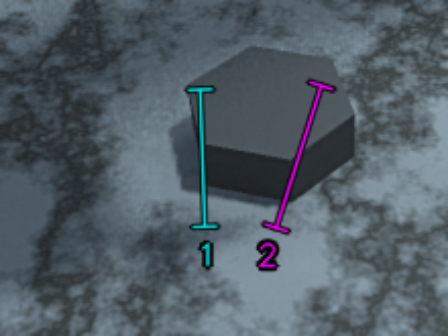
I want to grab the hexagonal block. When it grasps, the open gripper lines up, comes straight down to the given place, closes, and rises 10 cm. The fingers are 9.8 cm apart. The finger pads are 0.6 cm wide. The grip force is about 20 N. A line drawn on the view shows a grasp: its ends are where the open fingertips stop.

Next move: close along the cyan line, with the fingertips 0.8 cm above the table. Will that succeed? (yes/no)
no
